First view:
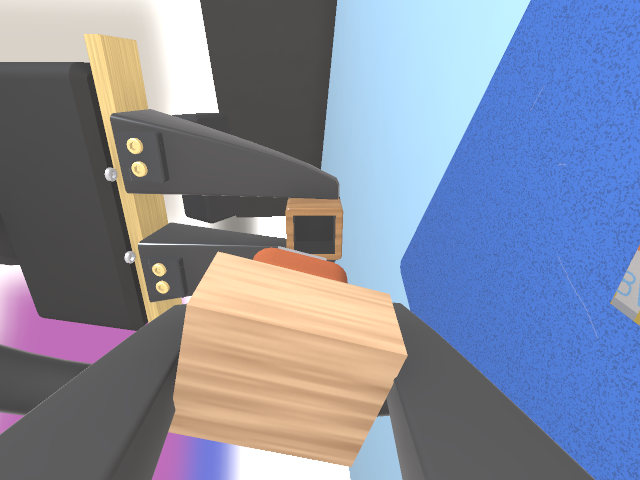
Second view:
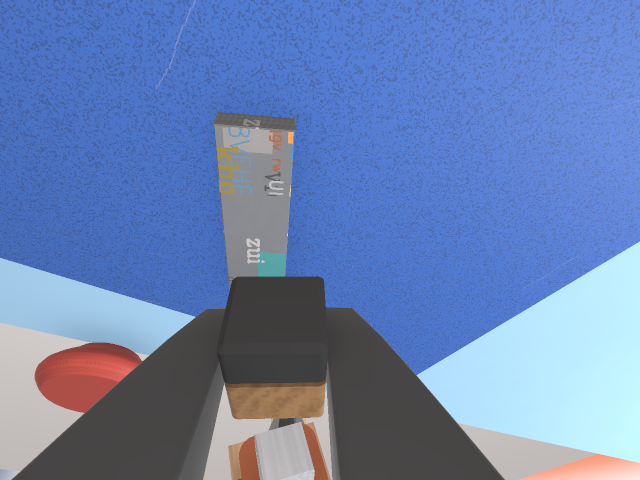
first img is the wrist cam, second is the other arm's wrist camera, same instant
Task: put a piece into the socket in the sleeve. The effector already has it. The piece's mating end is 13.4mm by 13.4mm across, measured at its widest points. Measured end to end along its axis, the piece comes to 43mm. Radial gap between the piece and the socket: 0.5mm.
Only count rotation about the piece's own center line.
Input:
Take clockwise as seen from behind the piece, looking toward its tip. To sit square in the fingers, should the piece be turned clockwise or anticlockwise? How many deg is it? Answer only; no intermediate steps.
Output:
15° anticlockwise
